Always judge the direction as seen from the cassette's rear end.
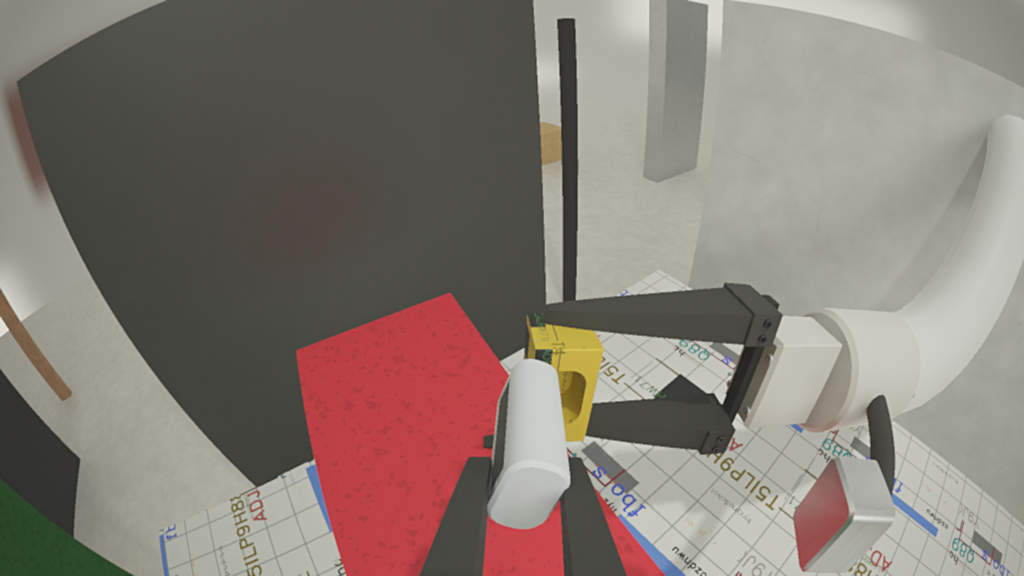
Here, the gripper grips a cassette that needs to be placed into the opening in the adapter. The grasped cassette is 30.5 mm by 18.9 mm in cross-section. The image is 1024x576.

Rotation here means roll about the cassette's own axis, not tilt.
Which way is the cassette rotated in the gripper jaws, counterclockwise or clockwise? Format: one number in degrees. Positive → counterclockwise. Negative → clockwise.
-21

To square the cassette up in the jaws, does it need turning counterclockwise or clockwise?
Counterclockwise
